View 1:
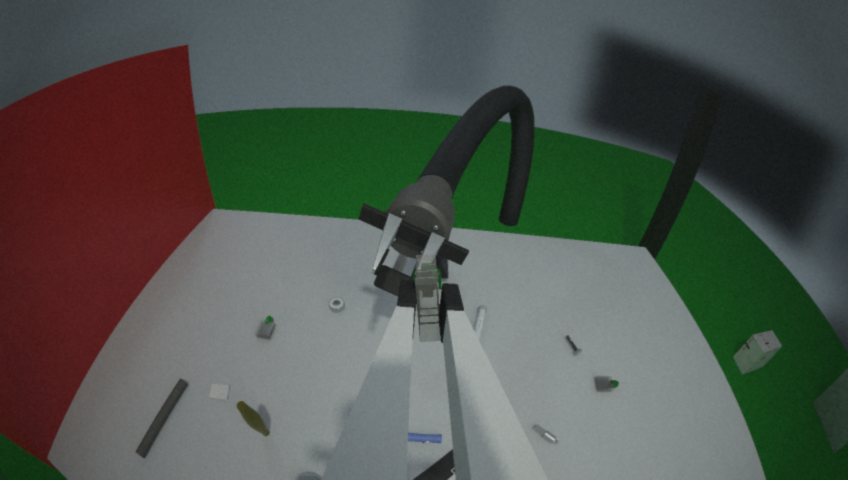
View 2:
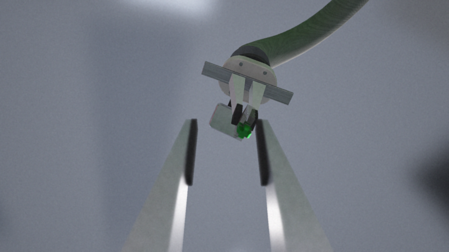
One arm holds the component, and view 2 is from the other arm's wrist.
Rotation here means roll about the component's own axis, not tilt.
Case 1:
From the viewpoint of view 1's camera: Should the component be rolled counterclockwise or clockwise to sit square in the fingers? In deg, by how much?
clockwise, 9 degrees
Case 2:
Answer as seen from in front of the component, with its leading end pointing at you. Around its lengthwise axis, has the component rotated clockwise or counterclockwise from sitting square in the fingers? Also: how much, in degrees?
clockwise, 9 degrees
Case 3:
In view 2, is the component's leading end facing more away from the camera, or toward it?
toward
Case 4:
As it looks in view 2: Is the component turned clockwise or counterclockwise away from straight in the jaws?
clockwise
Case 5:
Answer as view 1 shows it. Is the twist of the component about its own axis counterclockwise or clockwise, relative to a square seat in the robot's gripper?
counterclockwise
